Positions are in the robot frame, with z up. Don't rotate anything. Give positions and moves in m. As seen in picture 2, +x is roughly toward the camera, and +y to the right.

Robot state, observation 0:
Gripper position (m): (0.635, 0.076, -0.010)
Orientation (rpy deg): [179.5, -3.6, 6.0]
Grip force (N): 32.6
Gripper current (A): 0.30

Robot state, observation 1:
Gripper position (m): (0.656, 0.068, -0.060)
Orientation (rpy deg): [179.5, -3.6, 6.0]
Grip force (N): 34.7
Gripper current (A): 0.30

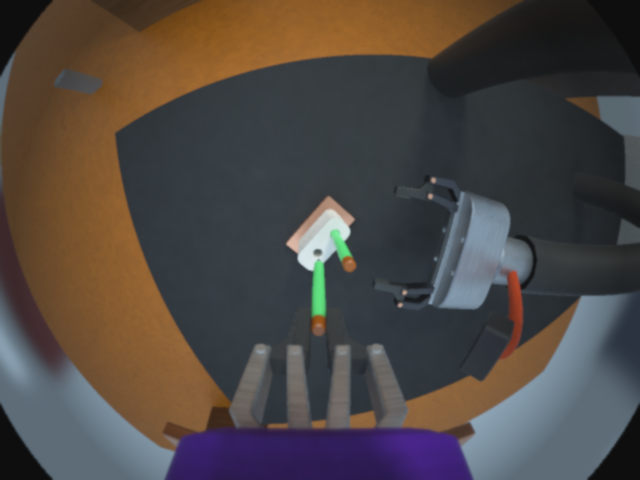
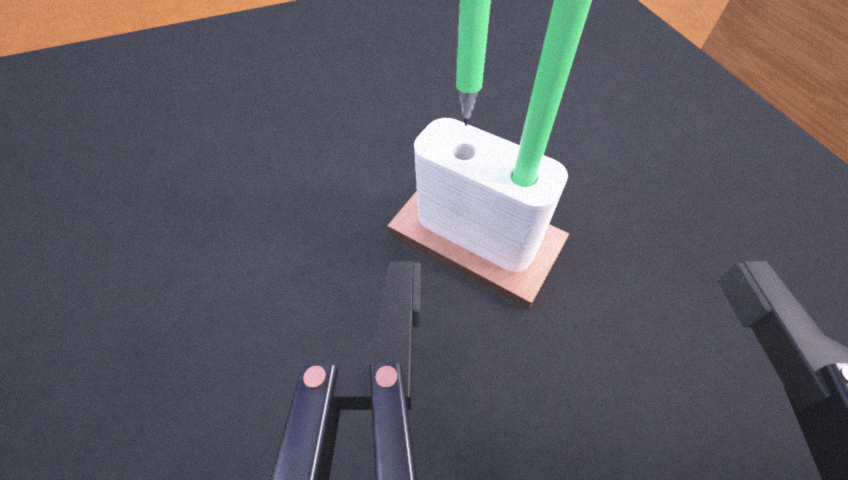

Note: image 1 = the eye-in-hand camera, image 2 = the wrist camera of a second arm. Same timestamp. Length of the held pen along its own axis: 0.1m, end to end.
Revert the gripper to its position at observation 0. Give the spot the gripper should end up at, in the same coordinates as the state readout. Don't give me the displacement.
(0.635, 0.076, -0.010)
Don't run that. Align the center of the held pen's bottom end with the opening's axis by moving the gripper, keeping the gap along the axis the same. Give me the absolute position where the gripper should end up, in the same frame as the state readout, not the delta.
(0.656, 0.068, -0.060)
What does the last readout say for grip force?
34.7 N
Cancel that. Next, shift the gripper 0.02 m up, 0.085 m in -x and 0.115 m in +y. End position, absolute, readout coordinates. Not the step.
(0.571, 0.183, -0.040)
